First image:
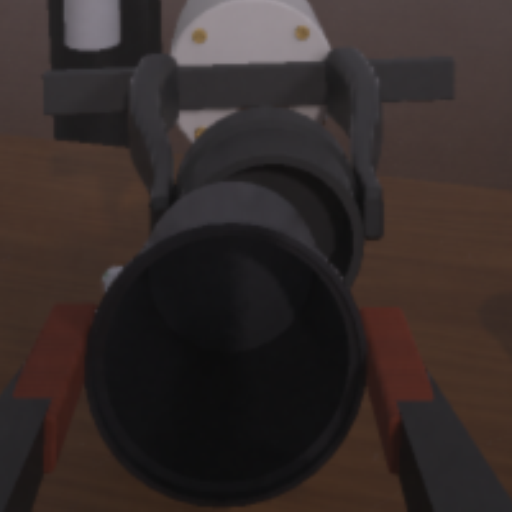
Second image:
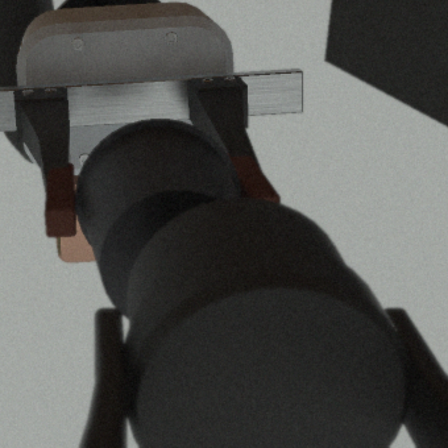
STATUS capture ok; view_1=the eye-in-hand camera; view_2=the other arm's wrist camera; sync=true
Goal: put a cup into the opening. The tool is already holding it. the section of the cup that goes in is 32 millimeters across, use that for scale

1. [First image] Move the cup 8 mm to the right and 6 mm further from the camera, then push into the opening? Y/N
No. Tilt the cup's tail end 5° further from the camera, pivoting on its leading end. Then make that move, and push it straight in.
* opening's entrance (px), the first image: (270, 245)
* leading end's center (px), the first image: (230, 268)
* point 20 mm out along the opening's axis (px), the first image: (275, 291)
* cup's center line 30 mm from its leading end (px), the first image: (228, 337)
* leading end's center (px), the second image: (177, 263)
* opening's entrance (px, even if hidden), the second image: (236, 296)
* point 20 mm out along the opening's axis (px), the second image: (219, 242)
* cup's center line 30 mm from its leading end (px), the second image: (161, 210)
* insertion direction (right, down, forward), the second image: [0.00, 0.32, -0.95]
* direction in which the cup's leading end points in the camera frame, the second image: [0.02, 0.23, -0.97]
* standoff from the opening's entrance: 21 mm
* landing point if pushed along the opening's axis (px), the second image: (189, 321)
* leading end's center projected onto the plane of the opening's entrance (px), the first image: (230, 222)
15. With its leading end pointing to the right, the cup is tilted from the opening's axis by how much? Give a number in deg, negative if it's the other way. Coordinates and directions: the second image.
3
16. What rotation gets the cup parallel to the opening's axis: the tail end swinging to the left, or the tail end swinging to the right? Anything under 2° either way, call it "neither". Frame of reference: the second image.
right
